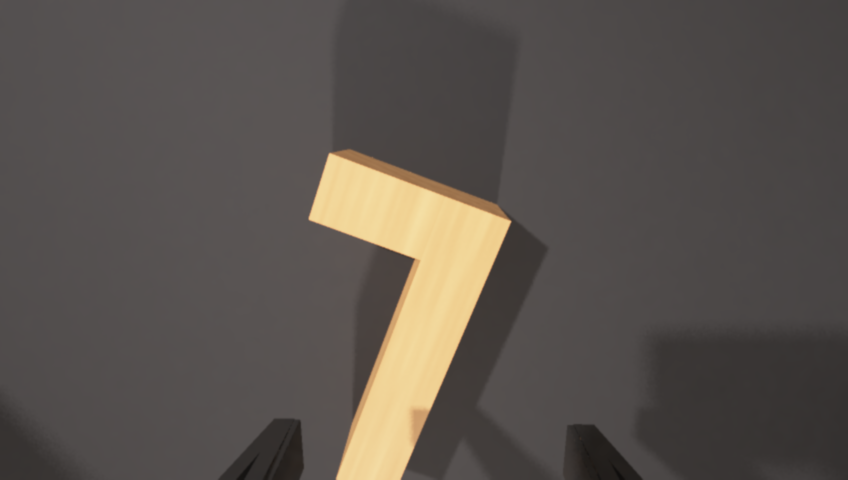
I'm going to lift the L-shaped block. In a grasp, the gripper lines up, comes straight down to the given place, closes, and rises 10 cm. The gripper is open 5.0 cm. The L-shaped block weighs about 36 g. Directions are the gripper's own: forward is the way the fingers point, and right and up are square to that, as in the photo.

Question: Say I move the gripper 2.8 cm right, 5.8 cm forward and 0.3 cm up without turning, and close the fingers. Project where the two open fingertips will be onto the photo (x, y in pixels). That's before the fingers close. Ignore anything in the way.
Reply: (443, 311) and (603, 313)

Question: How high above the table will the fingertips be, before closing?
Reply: 0.8 cm

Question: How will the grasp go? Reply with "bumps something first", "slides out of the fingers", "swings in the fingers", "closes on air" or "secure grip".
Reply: bumps something first
